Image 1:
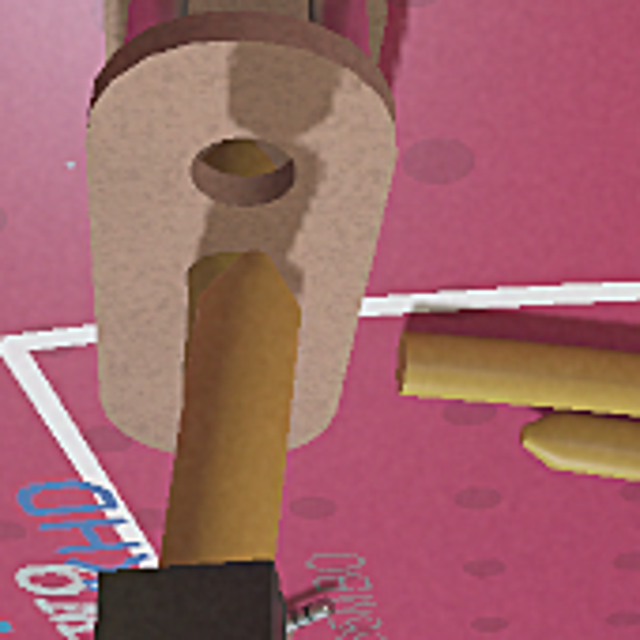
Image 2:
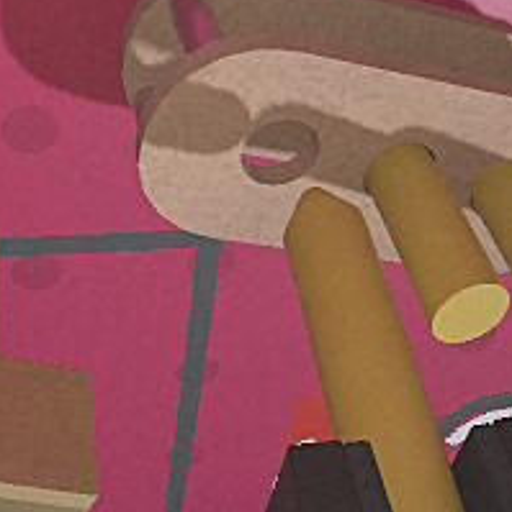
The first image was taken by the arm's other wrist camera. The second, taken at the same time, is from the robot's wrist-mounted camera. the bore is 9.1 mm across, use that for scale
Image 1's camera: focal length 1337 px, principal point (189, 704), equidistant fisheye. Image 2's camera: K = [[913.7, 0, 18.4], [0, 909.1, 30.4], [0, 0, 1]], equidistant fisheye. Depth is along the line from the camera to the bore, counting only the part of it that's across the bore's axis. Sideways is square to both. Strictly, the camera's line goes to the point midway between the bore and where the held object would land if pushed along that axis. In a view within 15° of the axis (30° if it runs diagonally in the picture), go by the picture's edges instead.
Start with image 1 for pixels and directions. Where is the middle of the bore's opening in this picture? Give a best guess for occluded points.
(243, 173)
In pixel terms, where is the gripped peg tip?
(255, 260)
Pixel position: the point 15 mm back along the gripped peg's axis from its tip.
(235, 414)
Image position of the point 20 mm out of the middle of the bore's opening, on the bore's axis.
(237, 365)
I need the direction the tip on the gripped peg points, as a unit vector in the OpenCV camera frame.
[0.12, -0.94, 0.31]
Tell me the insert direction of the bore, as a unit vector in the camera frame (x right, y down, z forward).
[0.04, -0.95, 0.32]
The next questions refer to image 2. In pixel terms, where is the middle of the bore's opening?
(280, 153)
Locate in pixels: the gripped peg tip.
(312, 196)
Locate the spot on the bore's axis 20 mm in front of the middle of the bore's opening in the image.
(328, 280)
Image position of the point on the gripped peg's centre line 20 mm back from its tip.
(362, 352)
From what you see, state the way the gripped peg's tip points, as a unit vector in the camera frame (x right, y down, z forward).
[0.00, -0.56, 0.83]
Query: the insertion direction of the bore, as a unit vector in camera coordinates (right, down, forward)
[0.00, -0.49, 0.87]
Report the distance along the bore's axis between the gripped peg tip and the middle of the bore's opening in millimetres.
8.8 mm
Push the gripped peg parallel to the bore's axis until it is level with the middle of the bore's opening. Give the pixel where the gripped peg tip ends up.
(292, 145)
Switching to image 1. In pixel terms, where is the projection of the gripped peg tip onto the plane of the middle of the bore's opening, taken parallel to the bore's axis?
(257, 180)
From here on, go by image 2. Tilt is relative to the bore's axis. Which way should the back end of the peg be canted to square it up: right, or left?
It should be canted right.
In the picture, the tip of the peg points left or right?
right
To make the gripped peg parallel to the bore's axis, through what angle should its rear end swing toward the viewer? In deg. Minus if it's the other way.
4.1
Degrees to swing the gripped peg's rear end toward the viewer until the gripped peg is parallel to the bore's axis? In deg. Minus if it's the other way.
4.1
